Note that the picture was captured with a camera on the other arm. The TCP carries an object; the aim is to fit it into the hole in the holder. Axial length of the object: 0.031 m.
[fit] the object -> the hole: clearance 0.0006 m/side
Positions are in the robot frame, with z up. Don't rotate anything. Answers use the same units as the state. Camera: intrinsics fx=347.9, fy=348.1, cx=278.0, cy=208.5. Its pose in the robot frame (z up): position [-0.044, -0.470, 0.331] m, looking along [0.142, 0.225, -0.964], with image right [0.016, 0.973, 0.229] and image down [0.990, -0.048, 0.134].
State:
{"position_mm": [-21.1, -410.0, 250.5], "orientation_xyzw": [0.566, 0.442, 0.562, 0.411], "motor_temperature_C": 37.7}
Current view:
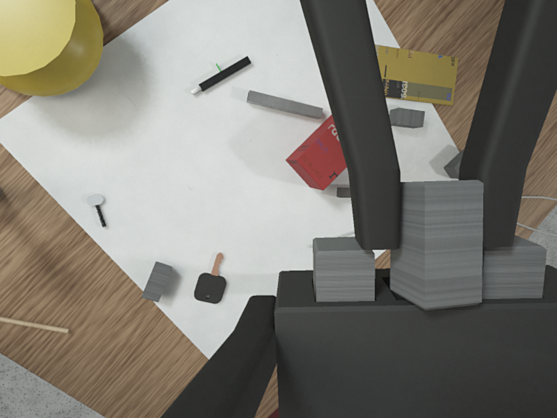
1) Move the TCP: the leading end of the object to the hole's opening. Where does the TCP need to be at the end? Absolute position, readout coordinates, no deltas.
[-20.4, -407.9, 240.8]
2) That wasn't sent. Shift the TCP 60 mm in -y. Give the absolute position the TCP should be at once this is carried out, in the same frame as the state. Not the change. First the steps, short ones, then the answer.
Now at [-21.1, -410.0, 250.5]
Move by [0.0, -60.0, 0.0]
x: -21.1 + 0.0 = -21.1
y: -410.0 - 60.0 = -470.0
z: 250.5 + 0.0 = 250.5
Final answer: [-21.1, -470.0, 250.5]
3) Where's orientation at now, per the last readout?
[0.566, 0.442, 0.562, 0.411]
